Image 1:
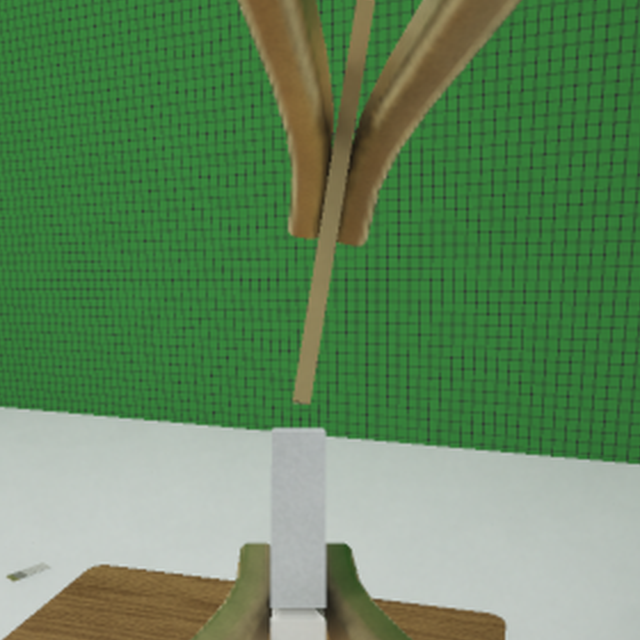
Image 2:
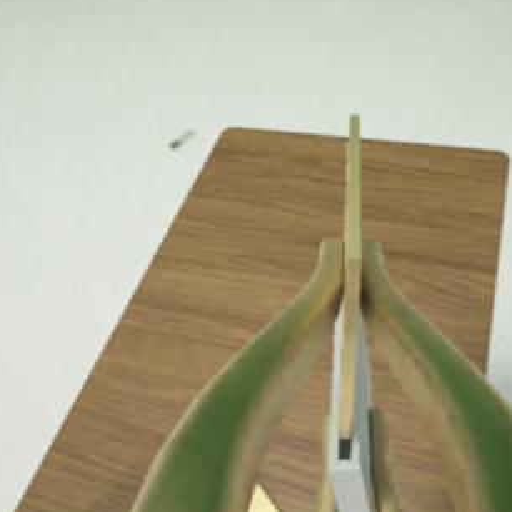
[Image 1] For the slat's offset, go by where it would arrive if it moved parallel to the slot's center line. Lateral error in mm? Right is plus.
0.7 mm
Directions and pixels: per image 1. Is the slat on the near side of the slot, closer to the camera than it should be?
No
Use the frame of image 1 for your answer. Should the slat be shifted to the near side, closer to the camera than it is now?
Yes
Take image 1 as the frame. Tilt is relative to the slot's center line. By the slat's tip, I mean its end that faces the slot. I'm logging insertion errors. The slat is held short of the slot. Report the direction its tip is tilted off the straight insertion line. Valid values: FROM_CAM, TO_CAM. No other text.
FROM_CAM
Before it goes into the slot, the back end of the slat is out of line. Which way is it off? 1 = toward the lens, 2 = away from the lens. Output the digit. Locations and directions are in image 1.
1
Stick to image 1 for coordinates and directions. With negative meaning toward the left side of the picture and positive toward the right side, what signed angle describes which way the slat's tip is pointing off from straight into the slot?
-9°
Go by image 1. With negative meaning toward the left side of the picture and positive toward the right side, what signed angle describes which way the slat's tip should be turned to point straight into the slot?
+9°
